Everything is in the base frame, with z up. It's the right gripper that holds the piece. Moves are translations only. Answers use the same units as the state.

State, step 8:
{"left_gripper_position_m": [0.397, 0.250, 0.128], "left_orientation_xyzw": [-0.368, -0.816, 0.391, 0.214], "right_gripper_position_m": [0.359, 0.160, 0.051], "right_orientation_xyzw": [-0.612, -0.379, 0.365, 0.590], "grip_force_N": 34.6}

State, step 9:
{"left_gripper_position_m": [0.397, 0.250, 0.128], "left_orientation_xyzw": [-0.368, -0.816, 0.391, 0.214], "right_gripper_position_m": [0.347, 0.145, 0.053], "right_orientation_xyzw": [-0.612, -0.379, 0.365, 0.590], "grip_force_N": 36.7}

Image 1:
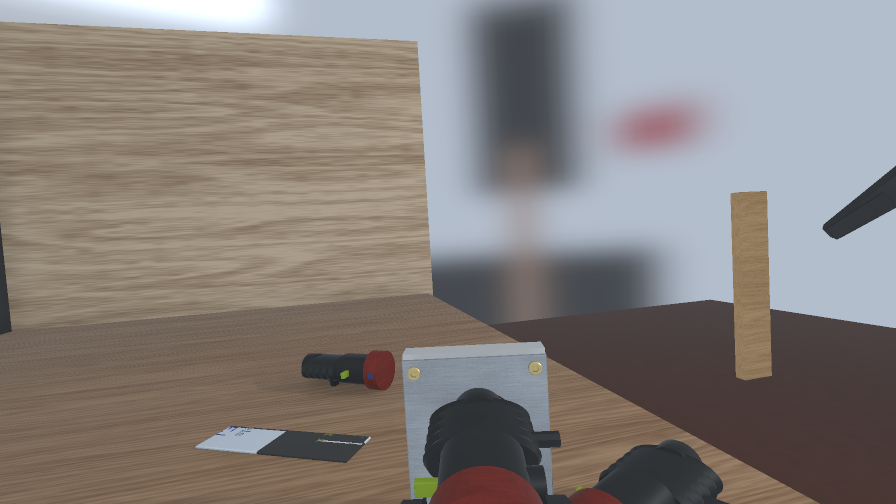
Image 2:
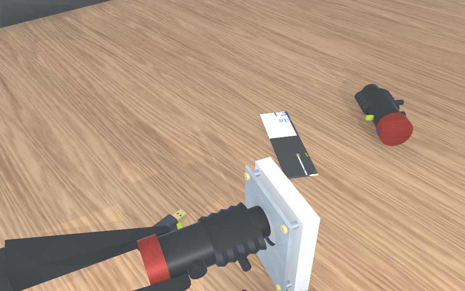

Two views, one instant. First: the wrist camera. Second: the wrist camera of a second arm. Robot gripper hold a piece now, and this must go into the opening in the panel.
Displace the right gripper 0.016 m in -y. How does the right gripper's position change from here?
[0.000, -0.016, 0.000]

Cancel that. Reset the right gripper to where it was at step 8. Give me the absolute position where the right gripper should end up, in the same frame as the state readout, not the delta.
[0.359, 0.160, 0.051]

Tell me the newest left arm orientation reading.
[-0.368, -0.816, 0.391, 0.214]
